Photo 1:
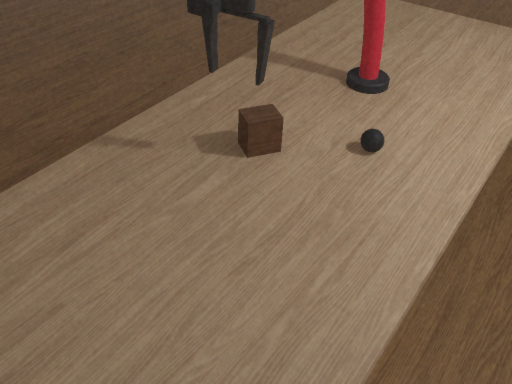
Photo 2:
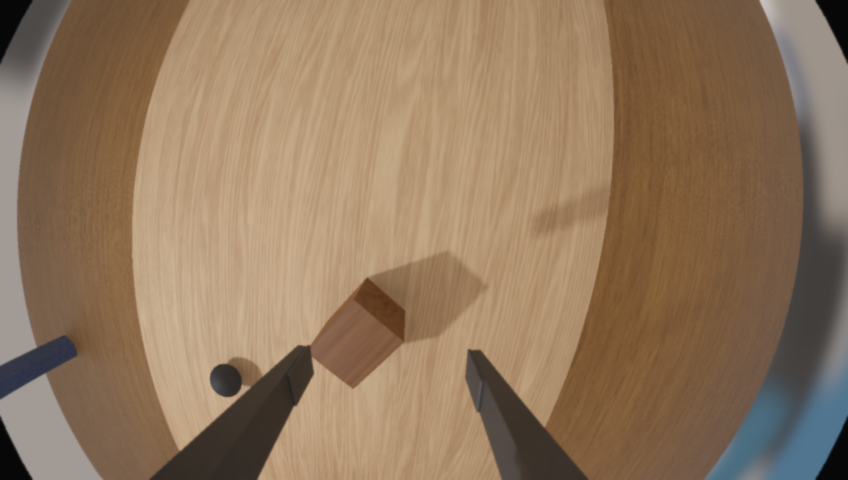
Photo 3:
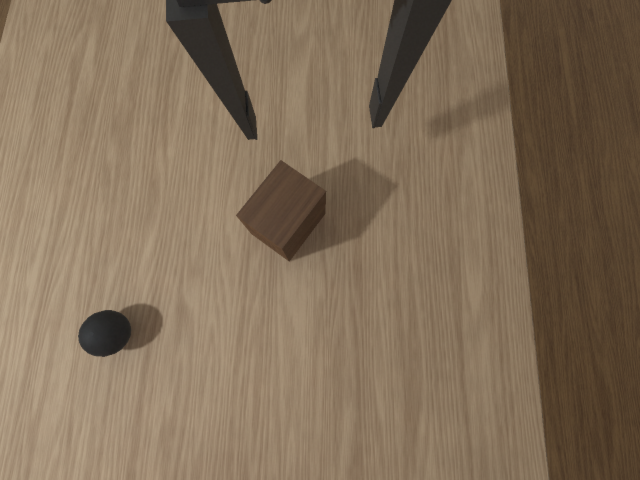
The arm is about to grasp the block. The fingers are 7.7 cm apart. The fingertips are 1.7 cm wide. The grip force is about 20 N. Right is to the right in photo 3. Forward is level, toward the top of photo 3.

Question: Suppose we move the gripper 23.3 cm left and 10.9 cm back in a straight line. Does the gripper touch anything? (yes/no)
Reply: no
